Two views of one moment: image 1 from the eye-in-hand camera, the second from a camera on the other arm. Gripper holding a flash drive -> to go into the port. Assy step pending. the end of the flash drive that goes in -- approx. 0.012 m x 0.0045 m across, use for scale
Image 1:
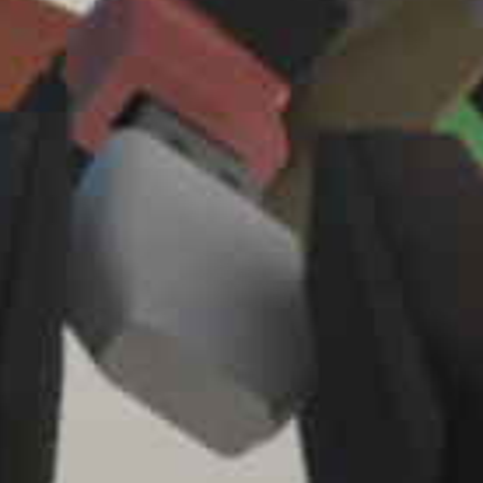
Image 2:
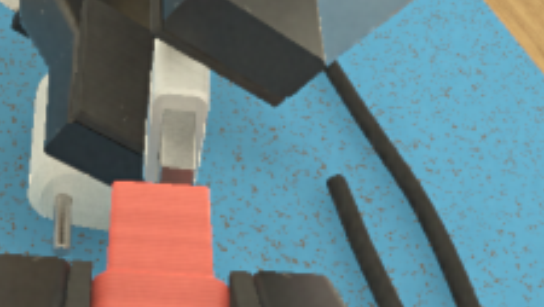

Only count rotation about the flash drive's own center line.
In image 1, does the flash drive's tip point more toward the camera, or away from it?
Away

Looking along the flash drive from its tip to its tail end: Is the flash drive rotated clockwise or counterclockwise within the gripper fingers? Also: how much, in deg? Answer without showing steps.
32.0° counterclockwise

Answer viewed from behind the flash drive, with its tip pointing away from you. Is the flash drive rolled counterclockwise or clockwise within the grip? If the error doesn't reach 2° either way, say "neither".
Clockwise

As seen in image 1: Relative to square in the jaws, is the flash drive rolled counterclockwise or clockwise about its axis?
Clockwise

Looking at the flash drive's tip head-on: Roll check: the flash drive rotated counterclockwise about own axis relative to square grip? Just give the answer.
Yes
